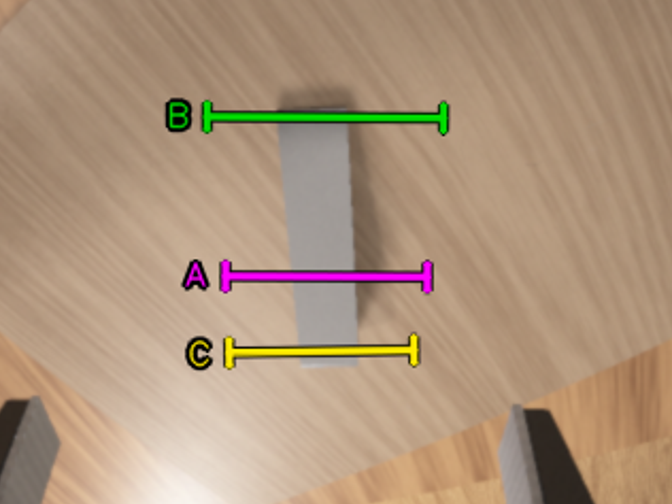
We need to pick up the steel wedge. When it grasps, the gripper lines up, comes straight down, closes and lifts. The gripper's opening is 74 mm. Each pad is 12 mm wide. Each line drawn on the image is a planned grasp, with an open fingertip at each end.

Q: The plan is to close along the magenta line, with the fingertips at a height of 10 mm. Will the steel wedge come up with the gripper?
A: Yes.
